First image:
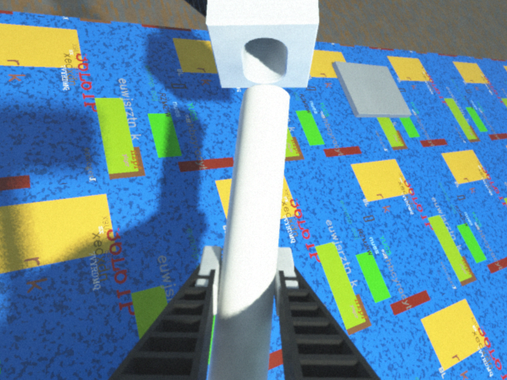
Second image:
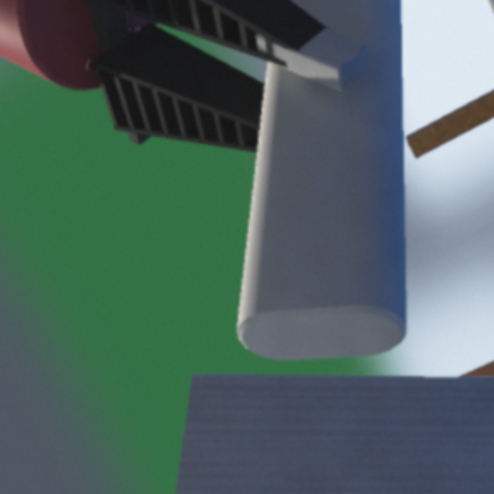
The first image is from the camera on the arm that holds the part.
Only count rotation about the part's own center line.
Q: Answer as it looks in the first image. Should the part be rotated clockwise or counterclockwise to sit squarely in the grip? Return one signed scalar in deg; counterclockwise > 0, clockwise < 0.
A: 6
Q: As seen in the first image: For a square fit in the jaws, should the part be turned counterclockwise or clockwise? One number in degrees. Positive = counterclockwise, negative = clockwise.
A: 6
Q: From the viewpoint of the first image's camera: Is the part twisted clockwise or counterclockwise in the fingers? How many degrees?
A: Clockwise, 6 degrees
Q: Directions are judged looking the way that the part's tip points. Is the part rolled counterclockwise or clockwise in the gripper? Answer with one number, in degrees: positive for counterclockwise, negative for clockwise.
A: -6
